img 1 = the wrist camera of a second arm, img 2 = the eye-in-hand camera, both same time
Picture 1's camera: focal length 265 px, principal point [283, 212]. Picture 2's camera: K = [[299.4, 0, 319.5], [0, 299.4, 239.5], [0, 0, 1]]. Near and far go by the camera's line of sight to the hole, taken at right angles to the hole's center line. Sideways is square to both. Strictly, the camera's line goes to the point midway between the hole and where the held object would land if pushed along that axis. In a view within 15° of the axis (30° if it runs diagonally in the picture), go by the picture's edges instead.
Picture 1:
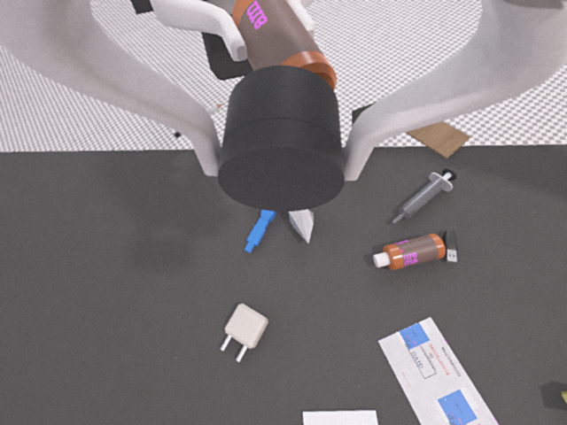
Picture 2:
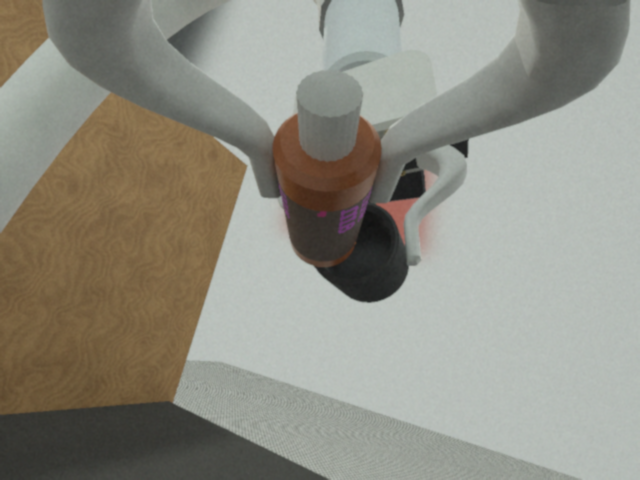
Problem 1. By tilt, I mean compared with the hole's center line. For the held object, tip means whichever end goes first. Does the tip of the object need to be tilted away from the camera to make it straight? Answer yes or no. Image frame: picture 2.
no
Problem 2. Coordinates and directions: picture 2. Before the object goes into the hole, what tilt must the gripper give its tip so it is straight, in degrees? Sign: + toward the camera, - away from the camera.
+15°
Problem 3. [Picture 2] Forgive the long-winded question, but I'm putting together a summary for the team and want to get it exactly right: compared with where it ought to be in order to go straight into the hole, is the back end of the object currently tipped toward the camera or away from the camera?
Toward
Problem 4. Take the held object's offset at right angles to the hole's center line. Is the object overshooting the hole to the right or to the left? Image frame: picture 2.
left
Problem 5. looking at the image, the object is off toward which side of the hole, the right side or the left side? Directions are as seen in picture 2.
the left side
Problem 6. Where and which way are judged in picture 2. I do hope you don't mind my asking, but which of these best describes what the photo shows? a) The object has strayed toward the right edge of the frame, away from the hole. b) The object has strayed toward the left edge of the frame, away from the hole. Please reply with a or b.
b
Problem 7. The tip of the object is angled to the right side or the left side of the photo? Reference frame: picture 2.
It is angled to the left side.
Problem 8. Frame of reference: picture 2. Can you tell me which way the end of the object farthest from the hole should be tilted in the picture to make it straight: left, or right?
Left
